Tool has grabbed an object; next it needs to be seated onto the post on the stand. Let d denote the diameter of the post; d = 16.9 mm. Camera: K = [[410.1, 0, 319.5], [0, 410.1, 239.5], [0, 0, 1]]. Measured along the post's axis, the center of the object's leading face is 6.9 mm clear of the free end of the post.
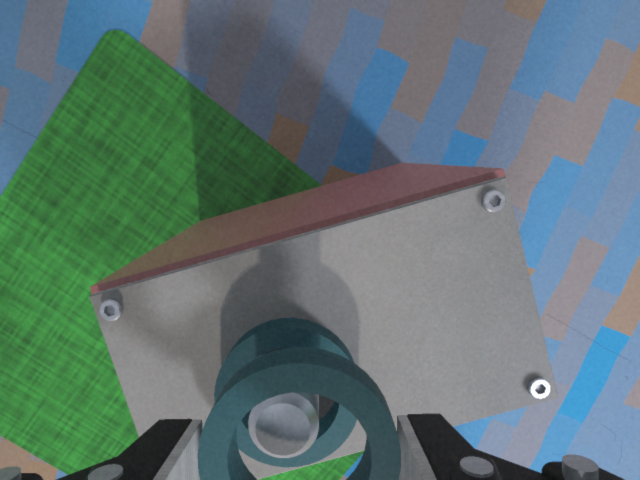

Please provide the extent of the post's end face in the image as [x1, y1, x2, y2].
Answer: [255, 403, 310, 455]

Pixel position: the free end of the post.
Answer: (282, 429)

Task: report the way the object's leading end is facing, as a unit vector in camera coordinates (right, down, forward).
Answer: [0.00, -0.10, 0.99]

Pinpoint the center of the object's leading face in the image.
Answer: (301, 435)

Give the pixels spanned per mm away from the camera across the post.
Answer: 4.0

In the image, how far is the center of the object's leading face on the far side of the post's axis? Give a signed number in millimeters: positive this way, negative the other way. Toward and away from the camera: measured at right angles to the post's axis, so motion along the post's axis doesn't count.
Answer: -3.3

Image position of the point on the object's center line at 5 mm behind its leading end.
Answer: (300, 449)

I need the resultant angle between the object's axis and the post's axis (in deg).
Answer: 0.0
